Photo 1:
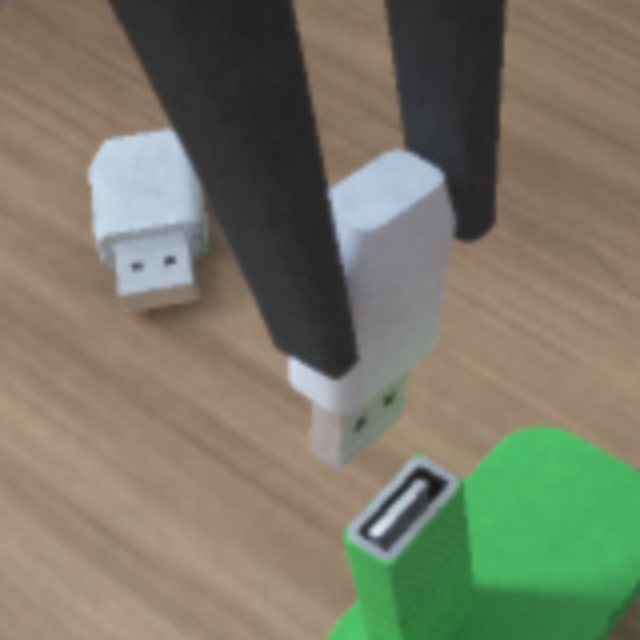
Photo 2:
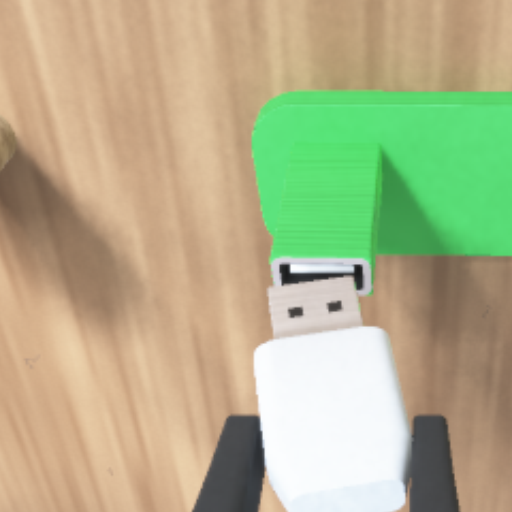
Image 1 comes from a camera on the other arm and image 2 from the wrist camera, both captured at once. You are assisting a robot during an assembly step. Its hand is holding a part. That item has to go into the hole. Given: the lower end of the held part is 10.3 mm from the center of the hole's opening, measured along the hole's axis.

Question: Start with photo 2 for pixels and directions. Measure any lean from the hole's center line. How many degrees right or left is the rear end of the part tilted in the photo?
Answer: 12.7° right.
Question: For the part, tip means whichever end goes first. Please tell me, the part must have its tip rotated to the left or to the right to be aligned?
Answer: To the right.
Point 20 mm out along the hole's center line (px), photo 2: (309, 370)
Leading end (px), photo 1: (356, 435)
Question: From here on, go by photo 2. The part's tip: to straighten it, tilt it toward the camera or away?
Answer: Away, by 2.2°.
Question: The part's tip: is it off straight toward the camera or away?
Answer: Toward, by 2.2°.
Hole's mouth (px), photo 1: (403, 507)
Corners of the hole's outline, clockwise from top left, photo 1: (419, 463), (451, 482), (387, 553), (355, 533)
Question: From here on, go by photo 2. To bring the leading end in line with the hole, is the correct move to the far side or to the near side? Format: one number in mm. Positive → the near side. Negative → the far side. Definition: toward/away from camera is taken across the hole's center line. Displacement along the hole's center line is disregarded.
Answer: -5.7
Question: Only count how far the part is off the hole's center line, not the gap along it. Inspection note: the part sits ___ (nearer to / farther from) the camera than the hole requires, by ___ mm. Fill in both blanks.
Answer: Nearer to, 5.7 mm
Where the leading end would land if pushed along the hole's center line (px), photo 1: (366, 485)
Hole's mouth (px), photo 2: (322, 276)
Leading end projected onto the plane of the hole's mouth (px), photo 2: (318, 245)
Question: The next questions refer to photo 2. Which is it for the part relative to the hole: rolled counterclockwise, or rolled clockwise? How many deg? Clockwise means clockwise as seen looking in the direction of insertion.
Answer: Counterclockwise, 0.3°
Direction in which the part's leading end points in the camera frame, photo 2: [-0.21, -0.77, 0.61]
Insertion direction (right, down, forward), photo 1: [0.00, 0.57, 0.82]
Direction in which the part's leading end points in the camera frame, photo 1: [-0.18, 0.66, 0.73]
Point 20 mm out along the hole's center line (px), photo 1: (386, 407)
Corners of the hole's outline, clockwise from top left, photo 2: (278, 263), (362, 263), (364, 289), (282, 289)
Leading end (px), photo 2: (311, 291)
